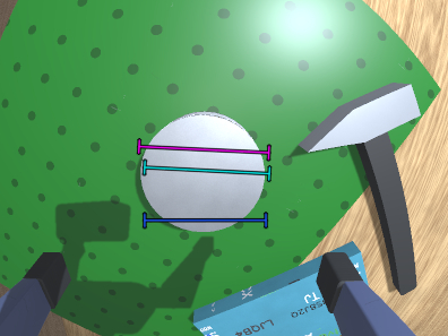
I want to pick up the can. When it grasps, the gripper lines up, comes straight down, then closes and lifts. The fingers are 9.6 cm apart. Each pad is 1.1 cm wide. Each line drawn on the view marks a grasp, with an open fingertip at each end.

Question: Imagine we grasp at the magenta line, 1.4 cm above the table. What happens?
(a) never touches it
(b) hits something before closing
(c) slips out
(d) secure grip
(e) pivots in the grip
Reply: d
